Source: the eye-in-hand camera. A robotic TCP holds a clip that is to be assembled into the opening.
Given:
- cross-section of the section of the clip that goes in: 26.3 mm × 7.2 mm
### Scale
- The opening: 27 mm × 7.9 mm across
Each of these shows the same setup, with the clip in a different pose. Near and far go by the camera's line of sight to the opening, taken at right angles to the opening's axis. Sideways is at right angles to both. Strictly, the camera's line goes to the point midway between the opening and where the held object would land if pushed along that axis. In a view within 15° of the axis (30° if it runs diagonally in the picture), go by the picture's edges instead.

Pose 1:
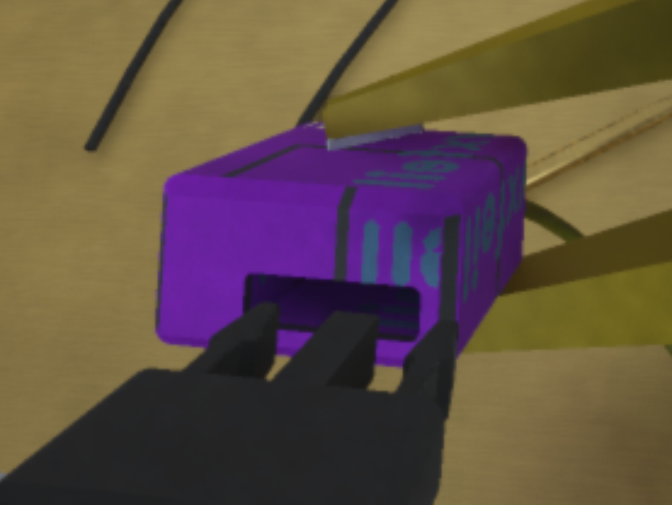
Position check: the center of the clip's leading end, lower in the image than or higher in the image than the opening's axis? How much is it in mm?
higher, 6.1 mm
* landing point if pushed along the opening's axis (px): (425, 268)

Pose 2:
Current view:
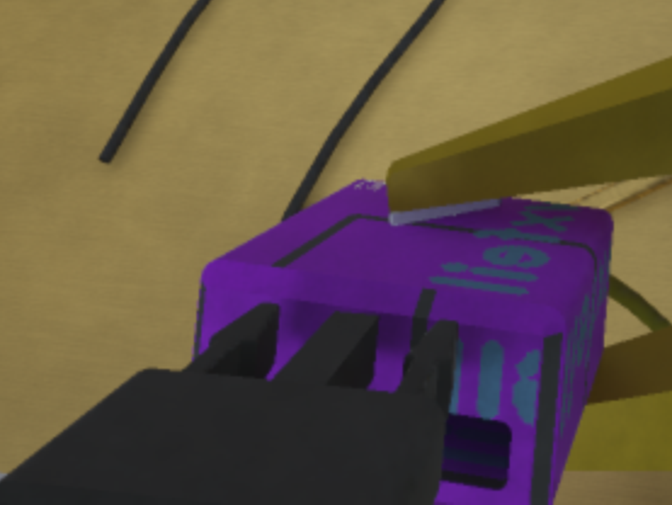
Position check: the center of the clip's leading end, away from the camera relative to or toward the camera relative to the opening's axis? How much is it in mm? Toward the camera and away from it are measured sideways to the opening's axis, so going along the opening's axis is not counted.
toward, 7.0 mm
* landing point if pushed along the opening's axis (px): (369, 329)

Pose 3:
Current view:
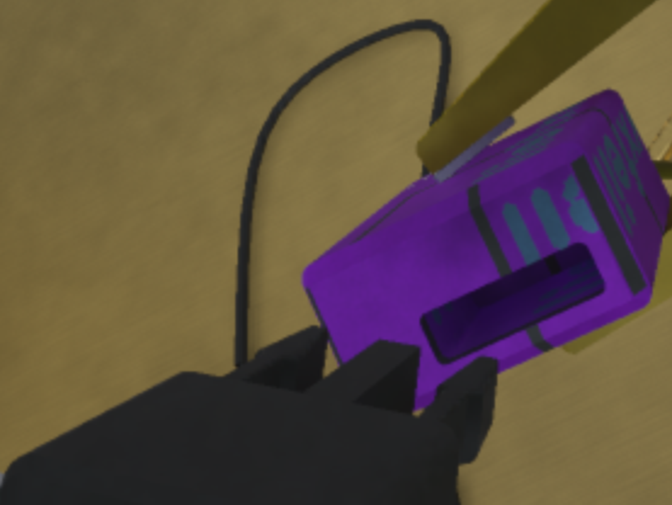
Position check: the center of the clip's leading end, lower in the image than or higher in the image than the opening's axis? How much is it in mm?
higher, 1.4 mm
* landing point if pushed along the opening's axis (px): (459, 291)

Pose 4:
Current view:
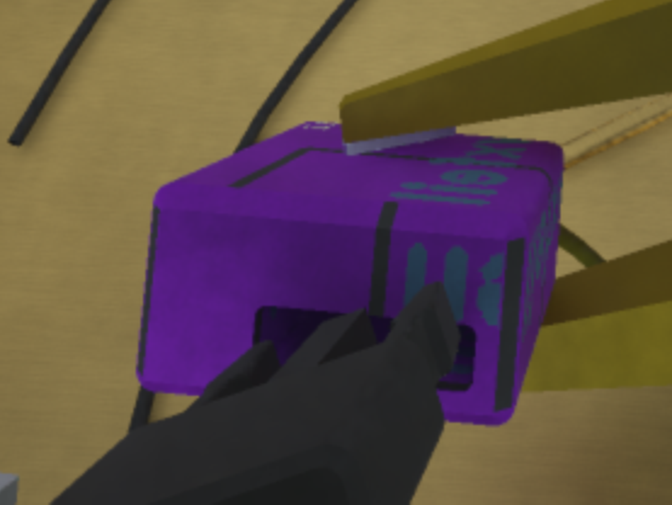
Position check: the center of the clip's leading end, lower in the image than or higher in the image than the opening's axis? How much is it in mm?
higher, 2.1 mm
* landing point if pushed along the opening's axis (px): (365, 330)

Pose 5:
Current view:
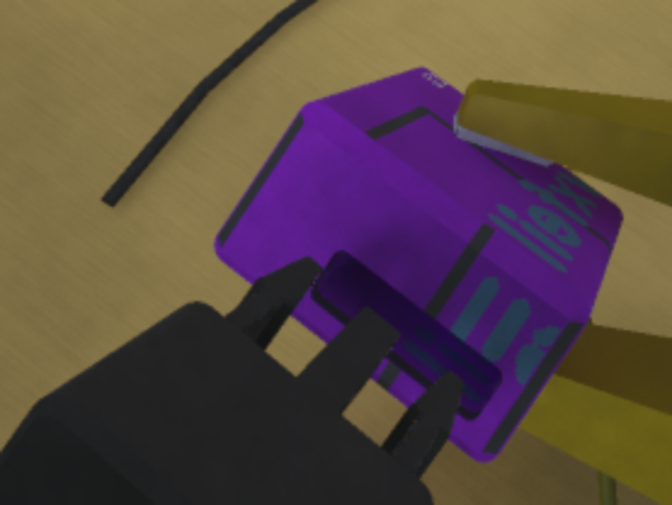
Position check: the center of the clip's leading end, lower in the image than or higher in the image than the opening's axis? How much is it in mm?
higher, 3.6 mm
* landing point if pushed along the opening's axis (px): (402, 305)

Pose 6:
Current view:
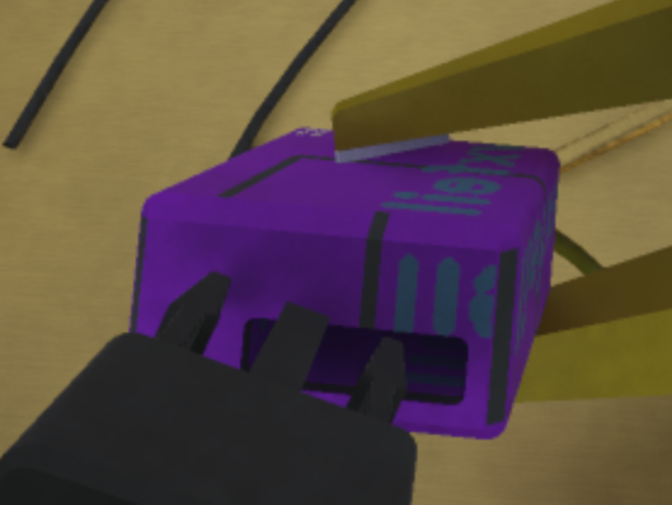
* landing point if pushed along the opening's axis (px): (305, 326)

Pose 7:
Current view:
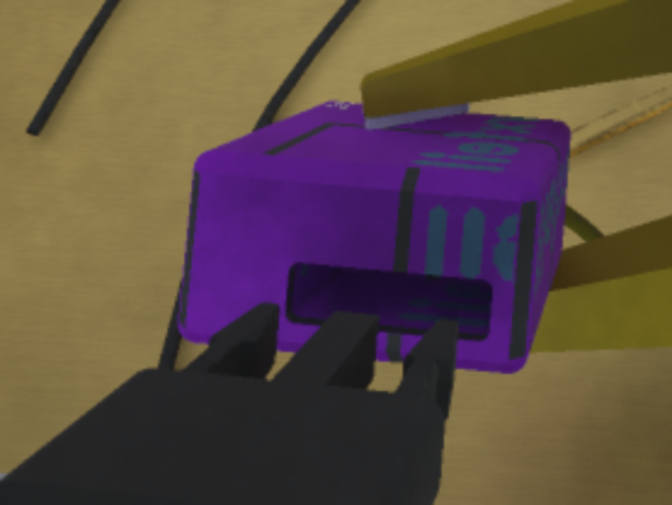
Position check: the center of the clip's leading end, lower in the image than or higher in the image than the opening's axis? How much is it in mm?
0.0 mm
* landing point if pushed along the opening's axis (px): (388, 301)

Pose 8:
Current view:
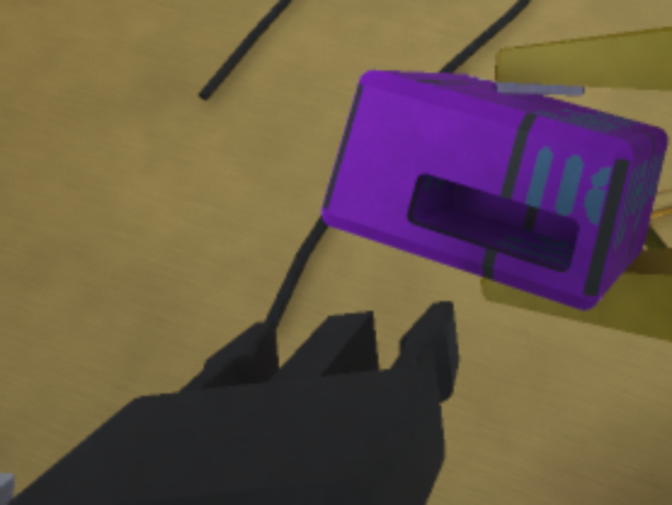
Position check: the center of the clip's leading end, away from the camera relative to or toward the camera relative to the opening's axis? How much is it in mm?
away, 9.1 mm
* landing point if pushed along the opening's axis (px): (454, 283)
